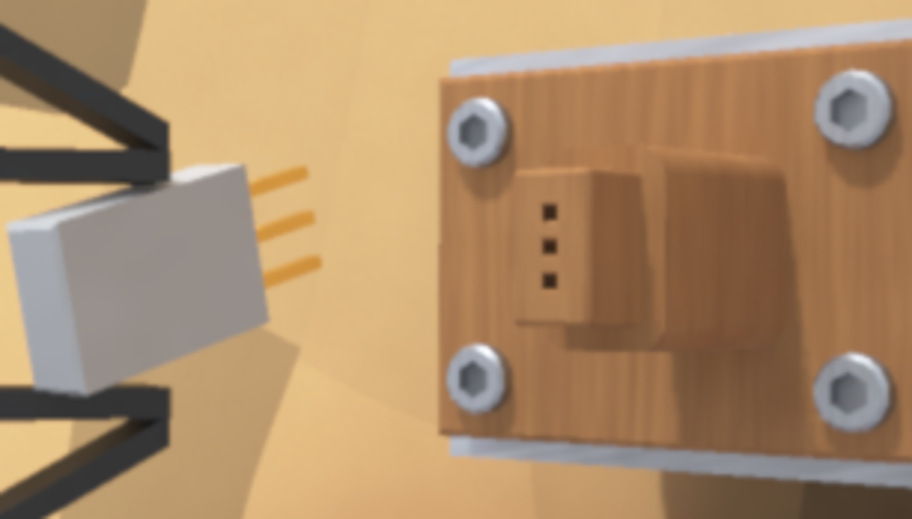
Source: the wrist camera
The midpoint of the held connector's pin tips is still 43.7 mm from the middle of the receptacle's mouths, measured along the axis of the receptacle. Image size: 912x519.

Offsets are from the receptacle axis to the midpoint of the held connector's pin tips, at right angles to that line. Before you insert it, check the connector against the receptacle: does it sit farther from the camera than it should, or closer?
Closer

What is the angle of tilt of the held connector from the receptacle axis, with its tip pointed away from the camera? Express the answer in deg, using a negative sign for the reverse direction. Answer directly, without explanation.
1

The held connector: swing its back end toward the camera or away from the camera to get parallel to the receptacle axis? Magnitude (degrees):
away, 1°

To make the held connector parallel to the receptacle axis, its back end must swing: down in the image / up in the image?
up

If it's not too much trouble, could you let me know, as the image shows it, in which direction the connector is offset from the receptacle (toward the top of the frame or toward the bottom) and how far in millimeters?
Toward the top of the frame, 1.4 mm

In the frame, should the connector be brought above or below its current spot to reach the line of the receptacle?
Below

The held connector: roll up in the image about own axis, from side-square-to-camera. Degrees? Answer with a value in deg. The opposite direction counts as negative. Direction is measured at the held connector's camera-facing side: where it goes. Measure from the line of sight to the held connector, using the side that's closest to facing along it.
-14

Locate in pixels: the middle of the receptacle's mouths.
(548, 247)

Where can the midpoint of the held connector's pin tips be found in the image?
(309, 216)

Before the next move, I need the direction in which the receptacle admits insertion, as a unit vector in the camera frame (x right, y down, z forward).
[0.71, 0.00, 0.71]

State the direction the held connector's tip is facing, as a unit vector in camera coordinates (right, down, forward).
[0.68, -0.24, 0.69]

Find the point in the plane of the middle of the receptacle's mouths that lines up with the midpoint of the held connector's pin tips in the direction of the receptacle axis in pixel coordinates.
(697, 234)

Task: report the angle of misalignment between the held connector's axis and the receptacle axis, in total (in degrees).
14°
